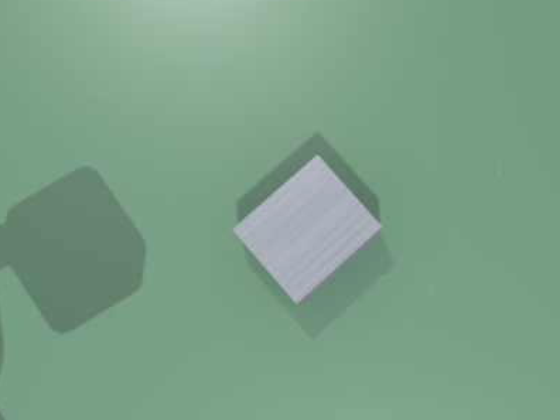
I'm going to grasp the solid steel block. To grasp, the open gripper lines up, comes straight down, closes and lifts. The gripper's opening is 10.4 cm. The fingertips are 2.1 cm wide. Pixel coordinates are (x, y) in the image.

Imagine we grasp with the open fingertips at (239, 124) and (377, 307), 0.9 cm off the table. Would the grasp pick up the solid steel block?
Yes.
